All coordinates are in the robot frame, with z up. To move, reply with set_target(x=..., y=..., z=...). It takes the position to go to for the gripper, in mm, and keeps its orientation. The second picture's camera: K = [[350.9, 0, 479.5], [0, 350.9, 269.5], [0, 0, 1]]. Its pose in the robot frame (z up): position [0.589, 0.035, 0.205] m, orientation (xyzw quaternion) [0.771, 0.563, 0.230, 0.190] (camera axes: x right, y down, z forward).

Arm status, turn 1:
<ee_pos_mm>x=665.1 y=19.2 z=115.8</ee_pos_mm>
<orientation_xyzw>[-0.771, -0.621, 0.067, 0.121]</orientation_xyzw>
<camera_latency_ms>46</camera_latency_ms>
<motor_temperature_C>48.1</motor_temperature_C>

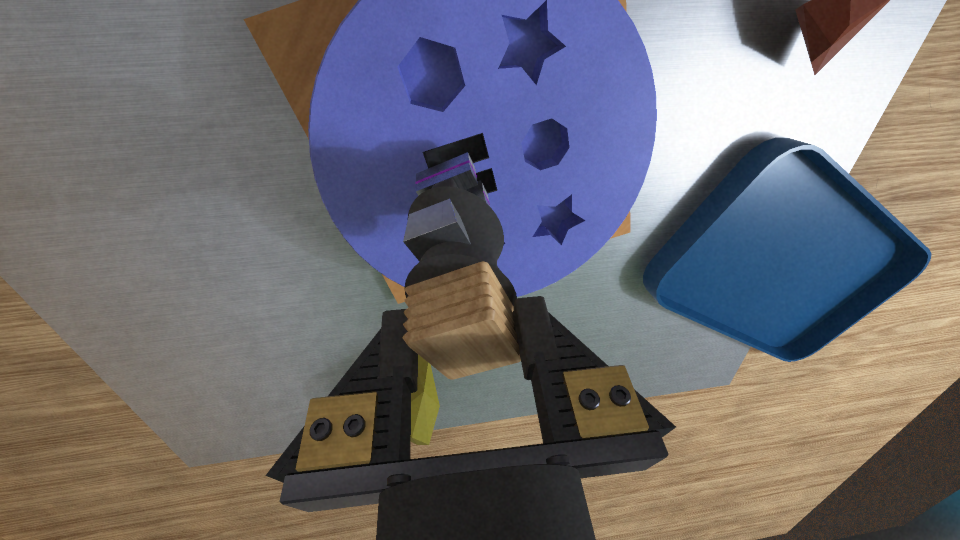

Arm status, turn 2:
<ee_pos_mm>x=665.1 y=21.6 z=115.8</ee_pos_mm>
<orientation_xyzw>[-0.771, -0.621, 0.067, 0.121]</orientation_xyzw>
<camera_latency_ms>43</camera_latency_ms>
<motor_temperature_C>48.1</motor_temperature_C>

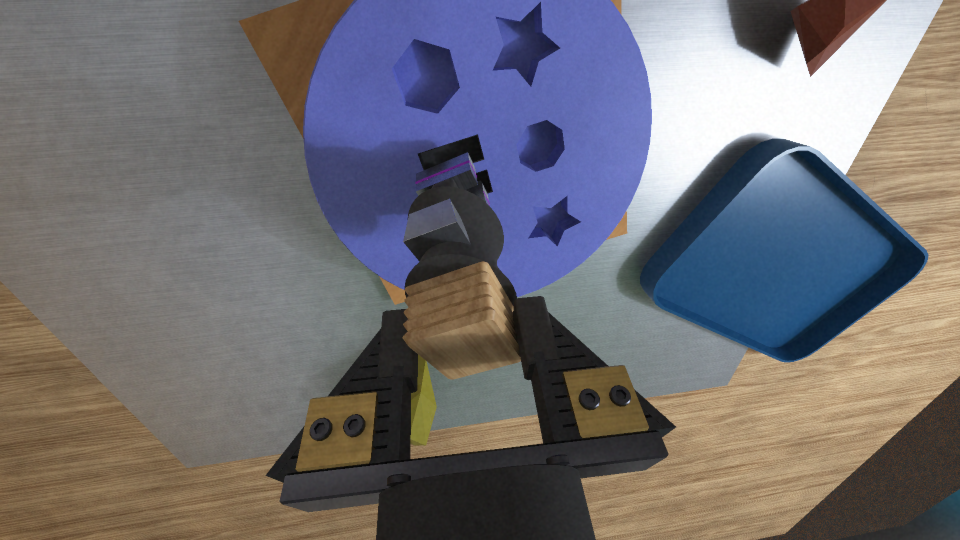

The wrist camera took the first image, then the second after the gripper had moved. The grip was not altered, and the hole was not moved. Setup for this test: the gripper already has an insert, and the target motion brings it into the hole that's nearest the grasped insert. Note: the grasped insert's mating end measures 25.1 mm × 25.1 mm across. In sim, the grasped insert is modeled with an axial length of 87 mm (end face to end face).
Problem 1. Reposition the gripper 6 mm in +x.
set_target(x=671.1, y=21.6, z=115.8)
